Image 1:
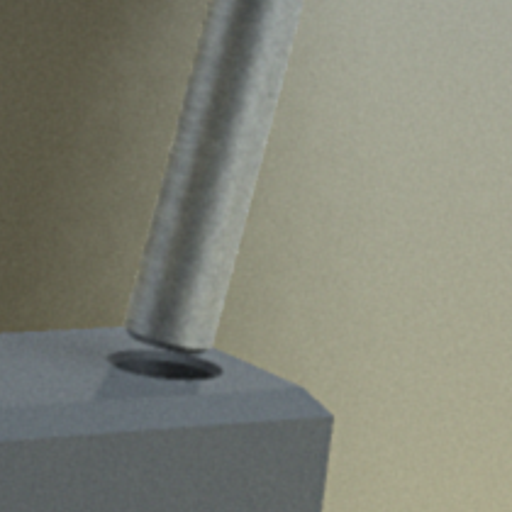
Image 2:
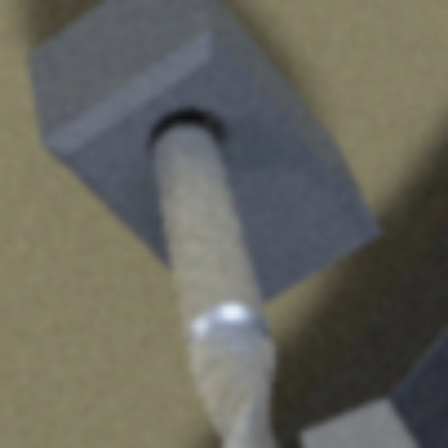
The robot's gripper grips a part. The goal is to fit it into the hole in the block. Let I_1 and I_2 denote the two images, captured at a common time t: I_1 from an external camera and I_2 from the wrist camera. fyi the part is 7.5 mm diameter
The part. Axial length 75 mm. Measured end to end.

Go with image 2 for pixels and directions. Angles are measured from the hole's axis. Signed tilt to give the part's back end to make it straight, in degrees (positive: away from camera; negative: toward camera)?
+9°
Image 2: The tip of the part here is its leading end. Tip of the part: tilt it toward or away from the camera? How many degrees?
Toward, 9°
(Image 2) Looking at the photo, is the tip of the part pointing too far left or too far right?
It's pointing too far right.
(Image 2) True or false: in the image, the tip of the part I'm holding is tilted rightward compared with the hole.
True
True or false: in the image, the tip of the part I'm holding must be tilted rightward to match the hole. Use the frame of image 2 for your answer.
False
